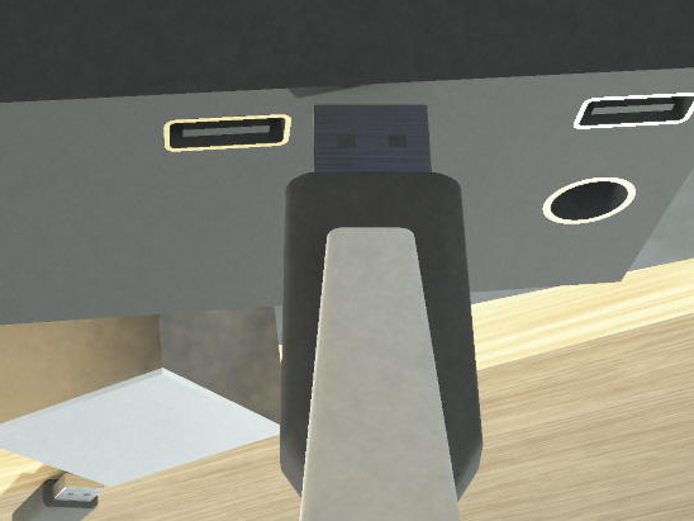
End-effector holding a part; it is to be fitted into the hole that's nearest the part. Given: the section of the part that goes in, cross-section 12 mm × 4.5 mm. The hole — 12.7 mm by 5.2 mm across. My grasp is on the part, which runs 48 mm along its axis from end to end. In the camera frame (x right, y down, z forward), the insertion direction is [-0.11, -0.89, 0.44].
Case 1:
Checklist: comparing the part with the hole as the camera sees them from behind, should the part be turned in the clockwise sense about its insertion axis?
Yes
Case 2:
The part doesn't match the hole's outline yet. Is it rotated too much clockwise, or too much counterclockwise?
It's rotated too much counterclockwise.
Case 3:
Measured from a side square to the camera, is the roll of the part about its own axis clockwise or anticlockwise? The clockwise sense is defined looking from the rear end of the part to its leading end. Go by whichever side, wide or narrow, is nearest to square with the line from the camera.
clockwise
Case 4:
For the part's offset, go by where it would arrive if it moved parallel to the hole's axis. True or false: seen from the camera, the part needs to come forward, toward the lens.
False
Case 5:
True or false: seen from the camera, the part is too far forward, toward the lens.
True
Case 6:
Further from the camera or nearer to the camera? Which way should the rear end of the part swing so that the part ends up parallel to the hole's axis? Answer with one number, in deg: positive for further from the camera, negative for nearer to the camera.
14
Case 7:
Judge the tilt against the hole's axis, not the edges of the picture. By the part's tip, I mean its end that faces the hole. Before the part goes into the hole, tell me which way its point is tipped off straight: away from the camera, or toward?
Away
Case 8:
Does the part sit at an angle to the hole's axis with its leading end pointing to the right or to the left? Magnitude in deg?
right, 6°
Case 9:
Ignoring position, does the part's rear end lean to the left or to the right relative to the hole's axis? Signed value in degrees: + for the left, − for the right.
6
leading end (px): (369, 118)
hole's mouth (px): (227, 132)
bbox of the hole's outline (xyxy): [169, 116, 286, 148]
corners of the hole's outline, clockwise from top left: (169, 122), (286, 116), (282, 142), (169, 148)
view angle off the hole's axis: 58°
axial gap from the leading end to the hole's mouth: 2.8 mm
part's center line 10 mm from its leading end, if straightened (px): (383, 199)
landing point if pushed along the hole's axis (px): (366, 96)
